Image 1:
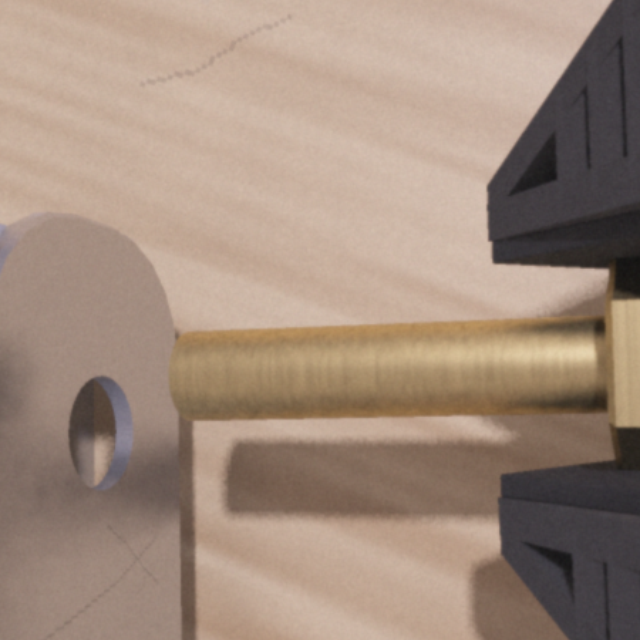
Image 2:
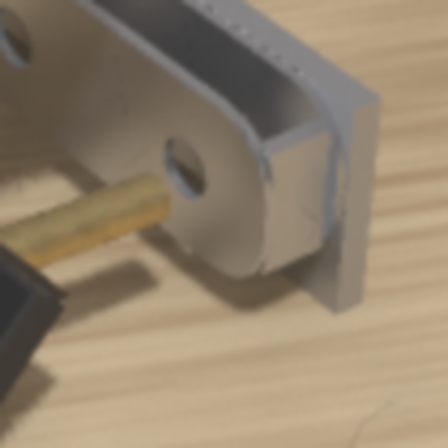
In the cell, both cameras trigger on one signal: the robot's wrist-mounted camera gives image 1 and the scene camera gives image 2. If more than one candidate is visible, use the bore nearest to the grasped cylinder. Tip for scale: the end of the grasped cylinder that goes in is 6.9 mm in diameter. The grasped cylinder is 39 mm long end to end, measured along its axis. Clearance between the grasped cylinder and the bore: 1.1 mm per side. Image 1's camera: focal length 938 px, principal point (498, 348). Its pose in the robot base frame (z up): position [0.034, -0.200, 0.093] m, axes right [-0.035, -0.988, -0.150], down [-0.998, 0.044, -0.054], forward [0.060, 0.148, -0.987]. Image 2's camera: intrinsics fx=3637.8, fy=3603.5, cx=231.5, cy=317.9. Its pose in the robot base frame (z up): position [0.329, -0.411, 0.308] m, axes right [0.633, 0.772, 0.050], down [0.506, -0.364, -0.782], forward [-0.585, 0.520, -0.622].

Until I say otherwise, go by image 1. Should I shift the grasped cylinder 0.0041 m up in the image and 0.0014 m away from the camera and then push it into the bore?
Not yet. That move goes the wrong way. Swing the grasped cylinder's tail end 2° away from the camera, pivoting on its tip. Shift the grasped cylinder 0.0041 m down in the image and 0.0014 m away from the camera. Then guide it straight in.
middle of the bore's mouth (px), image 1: (102, 432)
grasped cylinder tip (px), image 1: (192, 376)
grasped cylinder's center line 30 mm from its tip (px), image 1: (582, 364)
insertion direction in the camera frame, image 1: [-0.99, 0.04, 0.15]
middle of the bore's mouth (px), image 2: (184, 168)
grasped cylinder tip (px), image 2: (155, 196)
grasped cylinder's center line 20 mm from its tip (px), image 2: (31, 244)
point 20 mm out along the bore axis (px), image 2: (64, 220)
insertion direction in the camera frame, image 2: [0.77, -0.36, 0.52]
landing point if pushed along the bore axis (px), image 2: (204, 174)
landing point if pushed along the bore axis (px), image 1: (91, 380)
